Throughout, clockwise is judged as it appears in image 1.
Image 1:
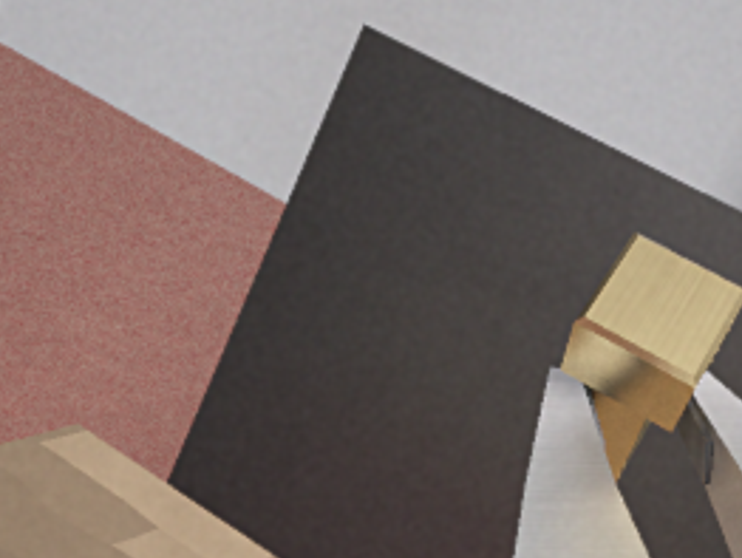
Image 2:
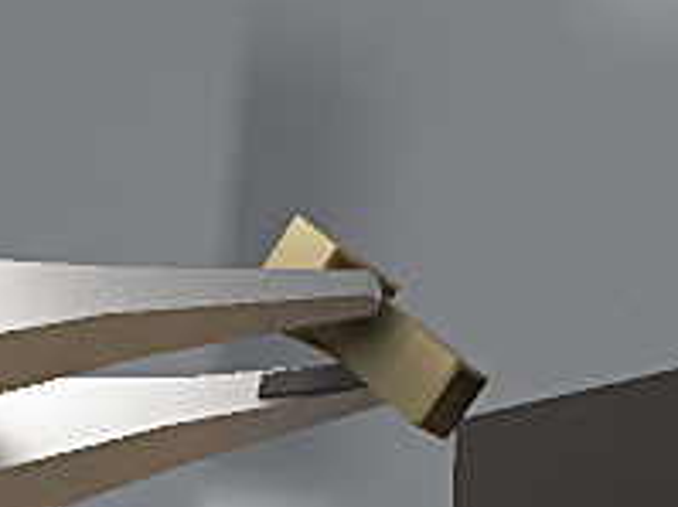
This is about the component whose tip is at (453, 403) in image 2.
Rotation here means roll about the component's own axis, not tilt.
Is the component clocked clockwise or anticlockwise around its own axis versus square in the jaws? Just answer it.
clockwise

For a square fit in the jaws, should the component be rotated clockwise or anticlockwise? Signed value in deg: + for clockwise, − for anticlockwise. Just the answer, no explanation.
-31.4
